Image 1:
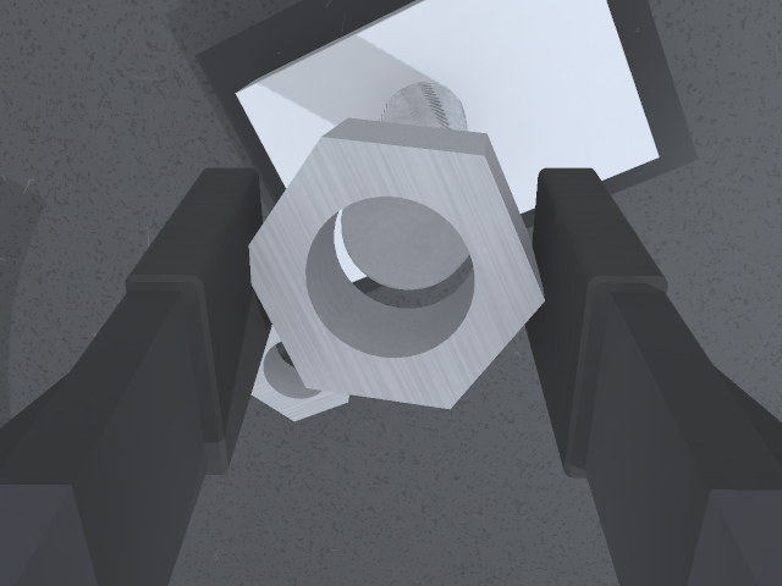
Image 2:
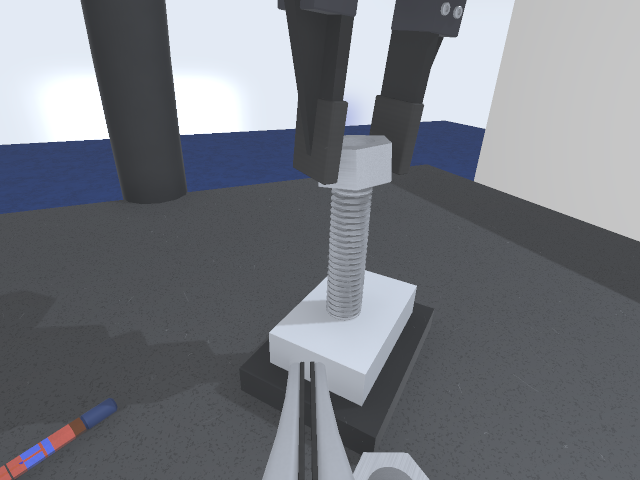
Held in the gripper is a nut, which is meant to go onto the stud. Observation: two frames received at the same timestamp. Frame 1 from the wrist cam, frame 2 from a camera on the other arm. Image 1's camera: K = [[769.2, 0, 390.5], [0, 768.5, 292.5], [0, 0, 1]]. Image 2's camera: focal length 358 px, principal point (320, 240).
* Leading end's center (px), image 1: (405, 240)
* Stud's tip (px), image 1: (406, 230)
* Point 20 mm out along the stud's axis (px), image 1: (397, 286)
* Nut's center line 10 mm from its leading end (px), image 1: (396, 262)
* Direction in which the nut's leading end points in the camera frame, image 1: [0.13, -0.34, 0.93]
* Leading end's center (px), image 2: (352, 178)
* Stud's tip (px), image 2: (352, 186)
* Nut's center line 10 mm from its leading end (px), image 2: (352, 157)
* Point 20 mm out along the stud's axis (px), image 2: (355, 143)
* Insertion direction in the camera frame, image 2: [-0.03, 0.89, 0.45]
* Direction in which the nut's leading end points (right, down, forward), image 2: [0.06, 0.90, 0.43]
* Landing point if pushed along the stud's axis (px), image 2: (352, 186)
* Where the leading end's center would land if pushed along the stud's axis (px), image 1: (406, 231)
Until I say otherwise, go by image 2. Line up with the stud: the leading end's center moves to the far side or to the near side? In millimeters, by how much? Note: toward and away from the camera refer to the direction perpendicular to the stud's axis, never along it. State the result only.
Far side, 0.1 mm
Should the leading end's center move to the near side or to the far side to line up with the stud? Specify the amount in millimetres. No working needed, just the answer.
Far side, 0.1 mm
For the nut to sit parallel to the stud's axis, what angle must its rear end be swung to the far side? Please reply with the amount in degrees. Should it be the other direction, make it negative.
-0.8
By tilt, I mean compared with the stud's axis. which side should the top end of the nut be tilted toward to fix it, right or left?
right
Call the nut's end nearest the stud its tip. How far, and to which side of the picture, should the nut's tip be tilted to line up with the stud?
5.3° to the left
